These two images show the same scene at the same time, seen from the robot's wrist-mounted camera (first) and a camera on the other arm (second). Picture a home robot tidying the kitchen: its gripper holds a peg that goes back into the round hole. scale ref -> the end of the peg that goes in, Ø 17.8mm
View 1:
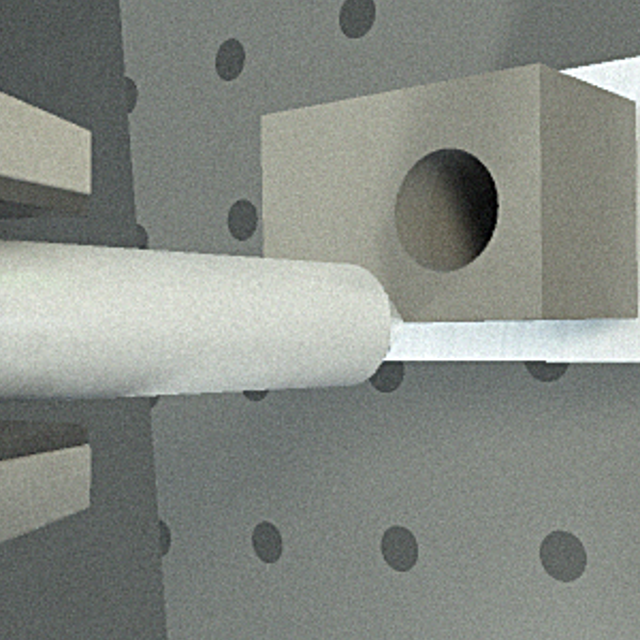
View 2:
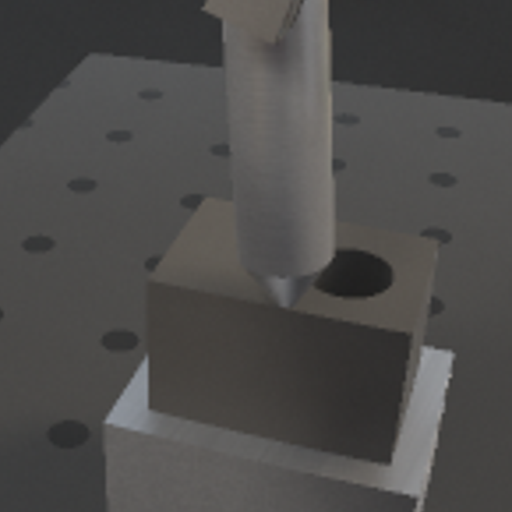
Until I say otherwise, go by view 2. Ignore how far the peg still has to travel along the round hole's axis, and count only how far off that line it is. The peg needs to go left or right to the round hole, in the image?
Right
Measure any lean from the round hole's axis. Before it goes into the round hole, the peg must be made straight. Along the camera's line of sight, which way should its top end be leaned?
Toward the camera
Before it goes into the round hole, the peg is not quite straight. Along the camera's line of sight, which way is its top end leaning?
Away from the camera
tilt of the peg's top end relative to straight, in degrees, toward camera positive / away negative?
-2°
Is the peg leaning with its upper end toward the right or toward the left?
Its upper end is leaning toward the left.
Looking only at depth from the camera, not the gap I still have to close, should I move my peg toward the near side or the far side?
Toward the far side.
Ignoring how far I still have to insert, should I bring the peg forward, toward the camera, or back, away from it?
I should bring it back.
